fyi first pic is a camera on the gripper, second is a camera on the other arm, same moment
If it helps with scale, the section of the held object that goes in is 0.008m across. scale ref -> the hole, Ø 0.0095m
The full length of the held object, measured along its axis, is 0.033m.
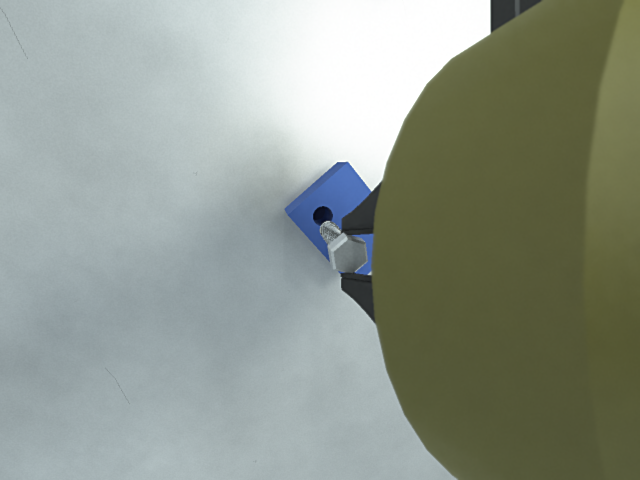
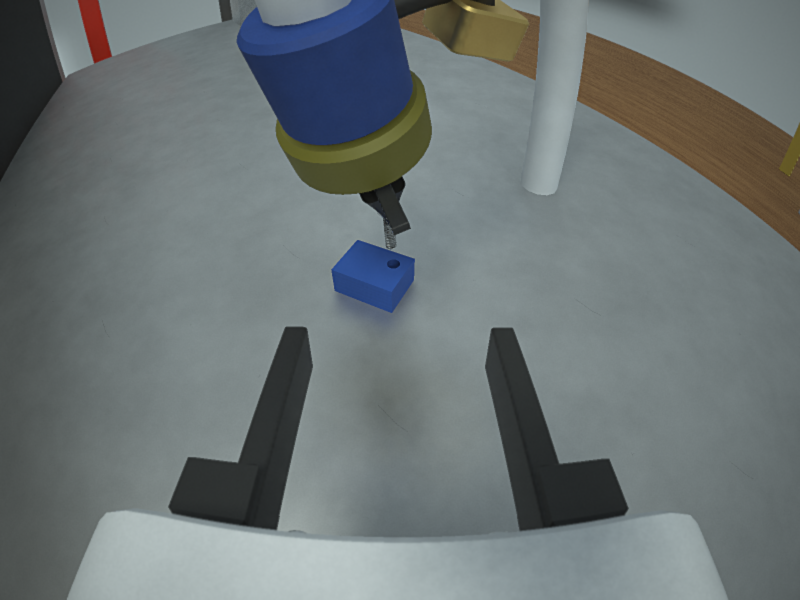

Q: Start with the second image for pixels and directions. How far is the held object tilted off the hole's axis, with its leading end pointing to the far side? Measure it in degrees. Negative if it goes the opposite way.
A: -5
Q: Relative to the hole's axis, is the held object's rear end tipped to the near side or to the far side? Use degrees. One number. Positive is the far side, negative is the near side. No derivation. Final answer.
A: +5
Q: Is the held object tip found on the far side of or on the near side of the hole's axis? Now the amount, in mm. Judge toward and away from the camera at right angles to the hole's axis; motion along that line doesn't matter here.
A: 3.5 mm to the far side
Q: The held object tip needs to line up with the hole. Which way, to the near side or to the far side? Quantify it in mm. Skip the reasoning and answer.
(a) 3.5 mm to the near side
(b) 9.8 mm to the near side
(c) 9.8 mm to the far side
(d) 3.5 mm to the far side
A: a
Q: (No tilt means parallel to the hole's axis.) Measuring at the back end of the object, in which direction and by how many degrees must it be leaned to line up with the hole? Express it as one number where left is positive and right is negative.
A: -4°
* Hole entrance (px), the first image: [322, 216]
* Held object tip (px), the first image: [328, 229]
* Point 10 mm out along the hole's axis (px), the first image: [327, 219]
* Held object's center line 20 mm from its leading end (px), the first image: [340, 244]
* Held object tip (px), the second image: [391, 246]
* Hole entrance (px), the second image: [393, 263]
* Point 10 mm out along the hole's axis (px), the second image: [393, 253]
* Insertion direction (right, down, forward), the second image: [0.00, 0.68, 0.73]
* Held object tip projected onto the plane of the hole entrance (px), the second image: [391, 260]
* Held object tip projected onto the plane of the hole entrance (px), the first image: [322, 224]
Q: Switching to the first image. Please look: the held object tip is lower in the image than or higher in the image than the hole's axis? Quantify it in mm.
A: 3.7 mm lower
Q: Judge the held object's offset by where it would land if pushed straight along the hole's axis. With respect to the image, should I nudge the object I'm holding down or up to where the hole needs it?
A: up
